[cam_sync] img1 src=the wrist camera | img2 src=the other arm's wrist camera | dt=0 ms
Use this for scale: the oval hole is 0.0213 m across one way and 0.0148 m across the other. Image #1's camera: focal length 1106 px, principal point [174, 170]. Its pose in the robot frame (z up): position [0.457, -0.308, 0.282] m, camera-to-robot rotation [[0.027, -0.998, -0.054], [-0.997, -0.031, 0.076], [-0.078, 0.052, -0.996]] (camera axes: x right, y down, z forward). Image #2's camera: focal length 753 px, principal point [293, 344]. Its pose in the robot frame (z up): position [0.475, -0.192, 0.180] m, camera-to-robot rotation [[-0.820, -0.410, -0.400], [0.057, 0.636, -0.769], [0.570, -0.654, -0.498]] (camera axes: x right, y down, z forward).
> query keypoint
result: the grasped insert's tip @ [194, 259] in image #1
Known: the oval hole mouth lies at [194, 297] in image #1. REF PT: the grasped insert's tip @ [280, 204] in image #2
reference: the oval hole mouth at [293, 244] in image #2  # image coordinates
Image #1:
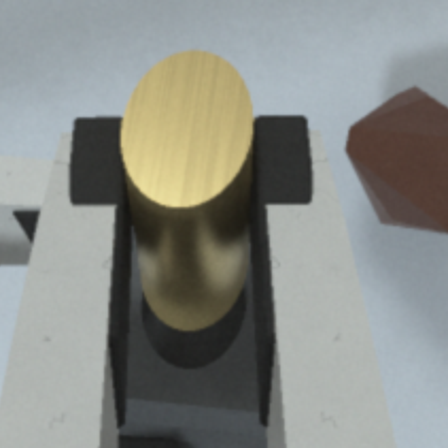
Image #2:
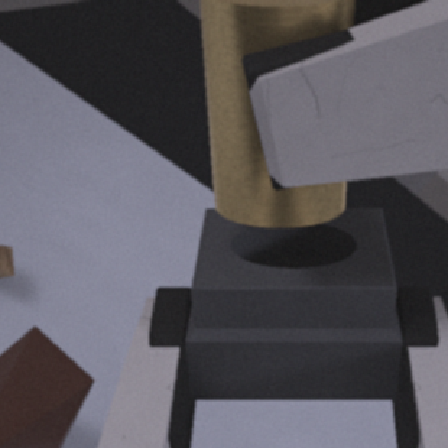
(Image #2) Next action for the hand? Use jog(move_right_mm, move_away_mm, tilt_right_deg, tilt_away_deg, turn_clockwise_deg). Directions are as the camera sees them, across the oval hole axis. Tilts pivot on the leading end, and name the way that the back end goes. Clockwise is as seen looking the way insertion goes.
jog(2.3, 0.0, 0, 0, -1)

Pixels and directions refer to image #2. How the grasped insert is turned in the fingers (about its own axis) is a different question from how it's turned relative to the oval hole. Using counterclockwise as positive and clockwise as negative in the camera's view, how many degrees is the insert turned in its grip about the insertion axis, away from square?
-8.1°

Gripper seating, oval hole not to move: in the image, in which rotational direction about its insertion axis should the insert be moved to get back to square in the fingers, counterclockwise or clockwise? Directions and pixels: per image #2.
Counterclockwise
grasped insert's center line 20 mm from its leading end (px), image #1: [190, 182]
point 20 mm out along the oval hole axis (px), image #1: [190, 228]
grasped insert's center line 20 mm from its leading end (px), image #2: [278, 81]
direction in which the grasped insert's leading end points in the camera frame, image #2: [0.00, 0.78, 0.63]
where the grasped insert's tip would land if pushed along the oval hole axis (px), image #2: [280, 244]
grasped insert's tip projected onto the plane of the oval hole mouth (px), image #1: [196, 283]

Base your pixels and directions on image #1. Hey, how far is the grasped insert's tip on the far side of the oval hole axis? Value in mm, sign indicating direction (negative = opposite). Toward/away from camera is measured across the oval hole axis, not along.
2.2
